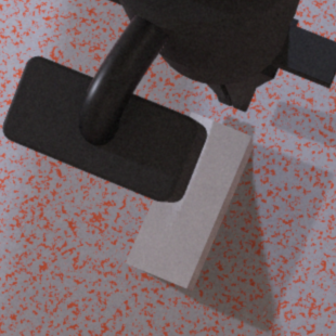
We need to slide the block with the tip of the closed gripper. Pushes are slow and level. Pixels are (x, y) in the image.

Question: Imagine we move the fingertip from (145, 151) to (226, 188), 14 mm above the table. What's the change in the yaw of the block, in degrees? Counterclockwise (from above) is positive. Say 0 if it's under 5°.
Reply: -41

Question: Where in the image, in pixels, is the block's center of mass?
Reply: (192, 202)

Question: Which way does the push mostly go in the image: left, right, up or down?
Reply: right
